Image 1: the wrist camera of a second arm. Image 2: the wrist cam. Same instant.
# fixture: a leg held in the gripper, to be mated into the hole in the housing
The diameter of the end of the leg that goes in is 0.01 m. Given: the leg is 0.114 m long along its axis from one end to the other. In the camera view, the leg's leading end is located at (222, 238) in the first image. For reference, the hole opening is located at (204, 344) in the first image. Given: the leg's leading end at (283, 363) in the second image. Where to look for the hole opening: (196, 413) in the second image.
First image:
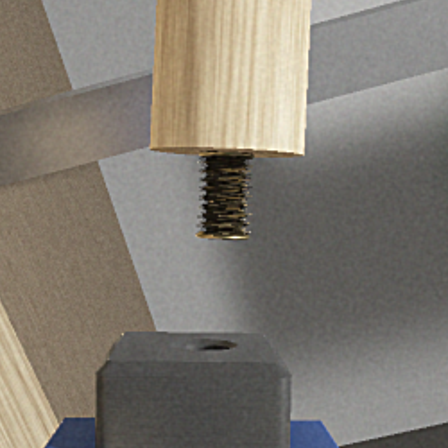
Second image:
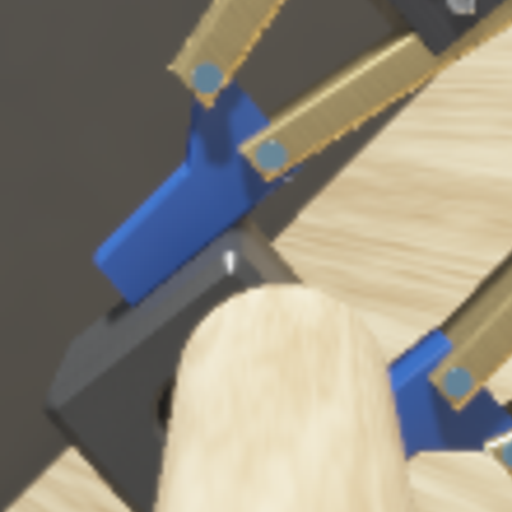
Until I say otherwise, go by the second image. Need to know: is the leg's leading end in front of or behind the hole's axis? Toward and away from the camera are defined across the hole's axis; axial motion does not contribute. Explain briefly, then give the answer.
The second image: leading end at (283, 363), hole at (196, 413)
The first image: leading end at (222, 238), hole at (204, 344)
Let g be the gap along the axis, d the offset away from the second image's camera, and s the offset to the right in the second image
s ≈ 11.2 mm
In the second image it looks -8.4 mm out along the axis: 0.3 g + 0.95 d - 0.07 s = -8.4
In the first image it looks 18.6 mm out along the axis: 0.98 g + 0.12 d - 0.13 s = 18.6
Solving: g = 22.3 mm, d = -15.1 mm
=> In front
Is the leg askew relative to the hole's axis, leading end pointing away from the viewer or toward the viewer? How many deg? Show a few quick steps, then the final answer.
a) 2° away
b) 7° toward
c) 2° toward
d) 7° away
If it were straight, the leg would be seen about 15° from end-on
It's seen about 13° from end-on
Its rear end leans 15 - 13 = 2° toward the viewer, so its leading end points away from the viewer
=> a
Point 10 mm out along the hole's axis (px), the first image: (204, 295)
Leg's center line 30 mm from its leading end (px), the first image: (230, 61)
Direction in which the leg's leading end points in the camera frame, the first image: [-0.04, 0.99, 0.13]
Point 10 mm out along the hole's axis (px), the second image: (193, 434)
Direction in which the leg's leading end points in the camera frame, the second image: [-0.03, -0.16, 0.99]
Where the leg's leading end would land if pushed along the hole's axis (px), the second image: (283, 321)
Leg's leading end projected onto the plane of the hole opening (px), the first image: (220, 362)
